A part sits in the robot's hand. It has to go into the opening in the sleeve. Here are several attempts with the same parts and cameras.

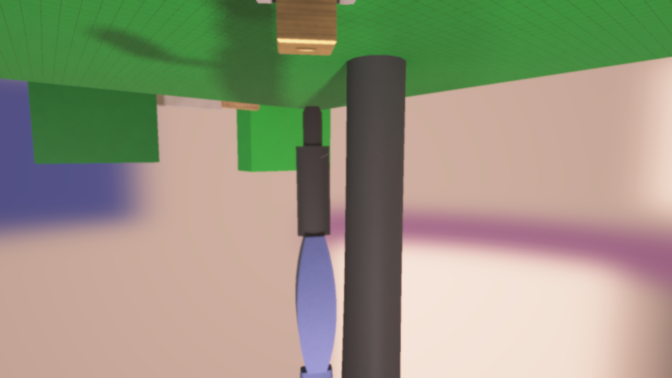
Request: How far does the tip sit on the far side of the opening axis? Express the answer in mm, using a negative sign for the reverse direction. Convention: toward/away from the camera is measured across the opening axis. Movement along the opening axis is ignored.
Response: 0

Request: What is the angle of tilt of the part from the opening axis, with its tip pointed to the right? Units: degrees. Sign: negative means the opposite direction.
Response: 0

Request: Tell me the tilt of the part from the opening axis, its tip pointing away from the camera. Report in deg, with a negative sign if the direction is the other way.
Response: 0

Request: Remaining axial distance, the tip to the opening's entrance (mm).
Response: 11 mm

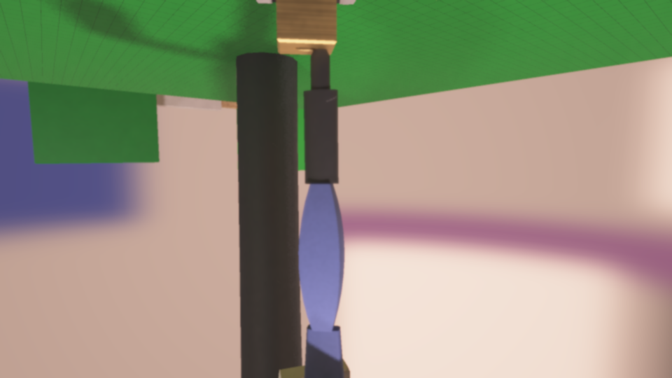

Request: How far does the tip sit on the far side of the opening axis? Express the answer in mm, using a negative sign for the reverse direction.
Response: 0

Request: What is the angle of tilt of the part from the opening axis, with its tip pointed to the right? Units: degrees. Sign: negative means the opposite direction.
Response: 0

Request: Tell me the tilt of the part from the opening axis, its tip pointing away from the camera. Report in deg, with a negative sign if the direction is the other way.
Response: +3

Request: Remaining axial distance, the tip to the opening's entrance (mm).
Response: 0 mm
